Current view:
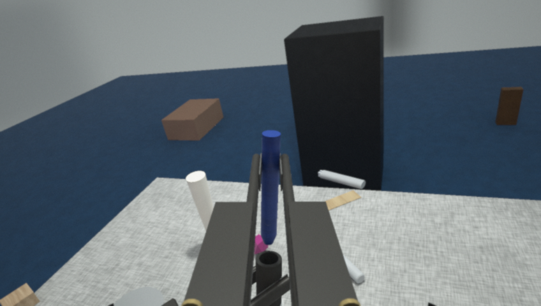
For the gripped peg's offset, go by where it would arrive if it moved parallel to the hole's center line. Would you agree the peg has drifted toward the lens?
No
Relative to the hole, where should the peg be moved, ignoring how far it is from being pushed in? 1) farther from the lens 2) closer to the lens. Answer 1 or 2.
2
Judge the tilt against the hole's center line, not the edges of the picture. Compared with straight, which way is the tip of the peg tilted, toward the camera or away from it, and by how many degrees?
Away from the camera, 5°
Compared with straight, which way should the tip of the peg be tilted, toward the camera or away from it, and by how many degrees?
Toward the camera, 5°
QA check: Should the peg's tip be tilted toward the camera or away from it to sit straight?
The tip should be tilted 5° toward the camera.
